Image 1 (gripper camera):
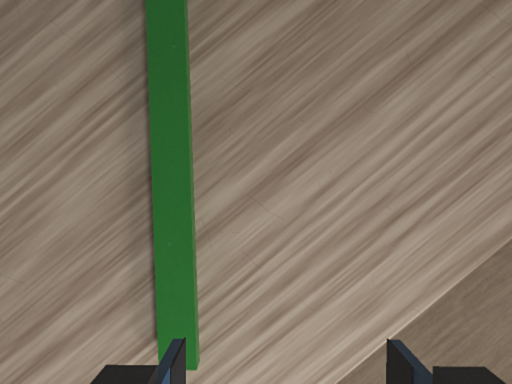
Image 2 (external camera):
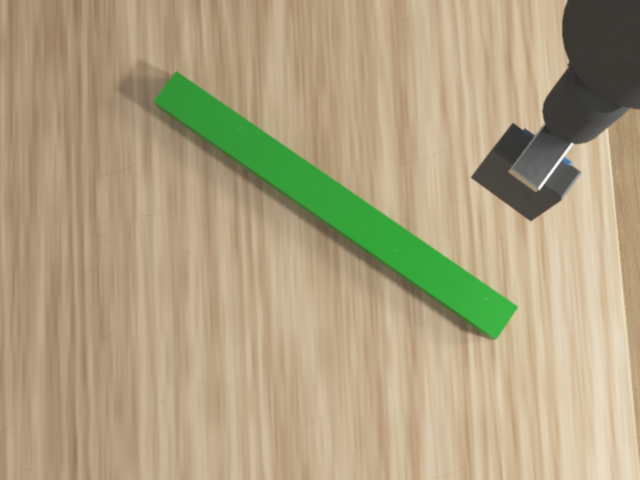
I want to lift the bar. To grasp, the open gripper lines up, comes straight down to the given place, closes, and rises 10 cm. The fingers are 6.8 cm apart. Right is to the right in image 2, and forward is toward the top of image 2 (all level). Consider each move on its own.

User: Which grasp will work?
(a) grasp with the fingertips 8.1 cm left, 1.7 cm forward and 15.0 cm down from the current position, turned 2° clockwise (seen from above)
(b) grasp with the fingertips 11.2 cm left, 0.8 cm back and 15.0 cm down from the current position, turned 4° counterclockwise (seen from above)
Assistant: (b)

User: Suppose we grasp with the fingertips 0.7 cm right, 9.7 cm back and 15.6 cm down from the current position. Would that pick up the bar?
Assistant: Yes

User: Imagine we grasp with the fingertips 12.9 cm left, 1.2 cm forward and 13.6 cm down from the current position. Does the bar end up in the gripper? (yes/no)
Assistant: no

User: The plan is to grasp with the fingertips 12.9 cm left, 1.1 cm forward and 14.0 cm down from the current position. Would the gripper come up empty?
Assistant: Yes

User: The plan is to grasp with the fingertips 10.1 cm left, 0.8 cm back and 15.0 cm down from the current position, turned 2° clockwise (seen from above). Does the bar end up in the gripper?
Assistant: Yes.

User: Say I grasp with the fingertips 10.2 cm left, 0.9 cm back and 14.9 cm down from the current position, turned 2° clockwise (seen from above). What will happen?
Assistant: It's held firmly, and lifts cleanly.
